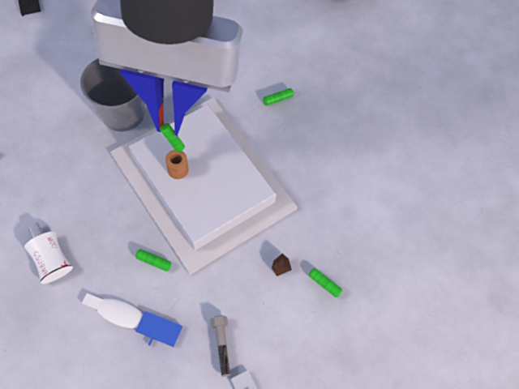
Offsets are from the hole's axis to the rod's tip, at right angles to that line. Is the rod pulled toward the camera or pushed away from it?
pushed
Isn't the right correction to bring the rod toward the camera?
Yes
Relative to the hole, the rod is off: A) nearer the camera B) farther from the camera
B
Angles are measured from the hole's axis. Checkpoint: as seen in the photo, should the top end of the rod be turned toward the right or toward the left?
right
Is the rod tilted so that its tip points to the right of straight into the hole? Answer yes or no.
yes
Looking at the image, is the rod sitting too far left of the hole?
No
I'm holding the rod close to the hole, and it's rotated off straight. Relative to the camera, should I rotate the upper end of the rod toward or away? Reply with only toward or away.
toward
